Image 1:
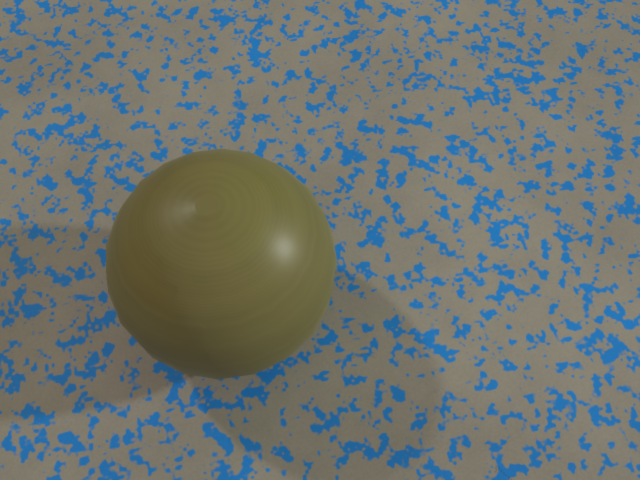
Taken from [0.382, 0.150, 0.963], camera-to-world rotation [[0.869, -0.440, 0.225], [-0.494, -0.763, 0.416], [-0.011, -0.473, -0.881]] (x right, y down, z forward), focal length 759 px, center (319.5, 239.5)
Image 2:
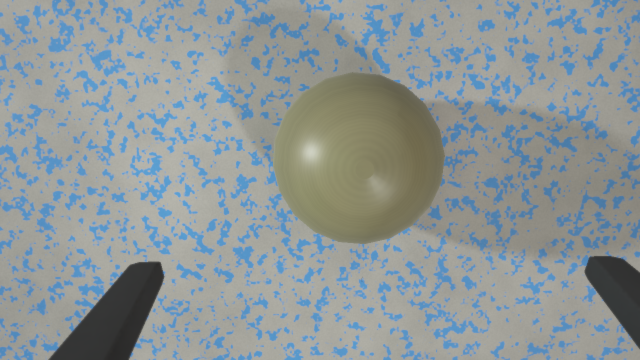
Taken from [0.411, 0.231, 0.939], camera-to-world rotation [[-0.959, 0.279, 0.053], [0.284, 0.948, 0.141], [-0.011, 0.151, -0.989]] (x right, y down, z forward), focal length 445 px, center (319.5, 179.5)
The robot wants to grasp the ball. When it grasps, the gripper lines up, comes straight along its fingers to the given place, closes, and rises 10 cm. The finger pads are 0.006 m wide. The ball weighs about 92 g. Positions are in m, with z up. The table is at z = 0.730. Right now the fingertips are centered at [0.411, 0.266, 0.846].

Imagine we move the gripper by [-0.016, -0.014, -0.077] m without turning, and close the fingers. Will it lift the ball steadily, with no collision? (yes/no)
yes
